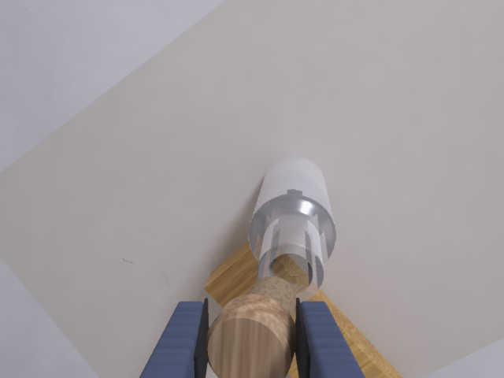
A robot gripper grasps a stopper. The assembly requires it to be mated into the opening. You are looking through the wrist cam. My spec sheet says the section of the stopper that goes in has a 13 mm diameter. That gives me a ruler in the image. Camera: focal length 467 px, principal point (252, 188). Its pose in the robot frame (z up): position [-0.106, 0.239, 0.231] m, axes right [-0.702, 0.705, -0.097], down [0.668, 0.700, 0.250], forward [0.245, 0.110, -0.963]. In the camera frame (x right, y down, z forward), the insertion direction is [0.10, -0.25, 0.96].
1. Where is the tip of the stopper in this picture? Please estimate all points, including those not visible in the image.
(273, 298)
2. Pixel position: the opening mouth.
(290, 274)
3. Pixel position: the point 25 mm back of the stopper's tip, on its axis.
(248, 349)
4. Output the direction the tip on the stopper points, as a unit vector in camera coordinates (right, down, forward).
[0.25, -0.20, 0.95]
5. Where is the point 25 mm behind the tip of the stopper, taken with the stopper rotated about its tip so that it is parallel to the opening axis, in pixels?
(266, 356)
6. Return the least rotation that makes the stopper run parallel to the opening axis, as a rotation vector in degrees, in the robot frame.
[-8, -4, 0]
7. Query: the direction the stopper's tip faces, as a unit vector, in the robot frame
[-0.08, 0.14, -0.99]
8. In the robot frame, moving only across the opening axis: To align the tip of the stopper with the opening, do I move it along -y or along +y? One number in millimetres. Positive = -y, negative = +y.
-5
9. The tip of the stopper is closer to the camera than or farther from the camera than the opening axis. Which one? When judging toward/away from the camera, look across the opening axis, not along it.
Closer
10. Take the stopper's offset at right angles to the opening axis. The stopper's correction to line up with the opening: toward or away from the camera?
Away
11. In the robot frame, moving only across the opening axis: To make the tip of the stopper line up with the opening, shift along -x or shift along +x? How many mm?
-x, 1 mm
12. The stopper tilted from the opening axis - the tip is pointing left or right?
Right
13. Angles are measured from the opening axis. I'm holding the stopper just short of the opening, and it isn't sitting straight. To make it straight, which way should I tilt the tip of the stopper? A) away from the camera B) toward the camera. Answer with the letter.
B
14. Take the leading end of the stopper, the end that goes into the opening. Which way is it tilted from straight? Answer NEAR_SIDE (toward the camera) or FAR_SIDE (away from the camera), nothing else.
FAR_SIDE
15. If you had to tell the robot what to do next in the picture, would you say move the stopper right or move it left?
I'd say move it right.
